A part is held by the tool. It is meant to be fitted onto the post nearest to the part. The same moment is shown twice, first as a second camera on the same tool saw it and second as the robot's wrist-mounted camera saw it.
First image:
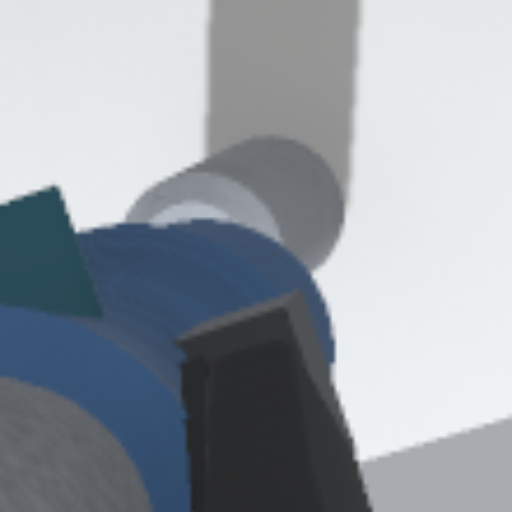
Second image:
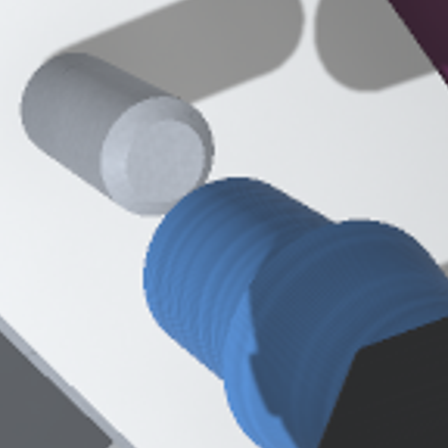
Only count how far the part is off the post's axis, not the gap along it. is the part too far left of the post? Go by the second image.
yes

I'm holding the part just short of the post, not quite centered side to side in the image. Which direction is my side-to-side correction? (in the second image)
Rightward.

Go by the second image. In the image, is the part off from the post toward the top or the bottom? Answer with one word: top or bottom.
bottom

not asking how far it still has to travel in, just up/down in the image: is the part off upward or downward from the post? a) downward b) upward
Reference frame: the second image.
a

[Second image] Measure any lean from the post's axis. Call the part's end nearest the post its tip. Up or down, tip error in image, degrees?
Up 1.8°

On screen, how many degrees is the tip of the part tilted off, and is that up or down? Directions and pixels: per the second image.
1.8°, up
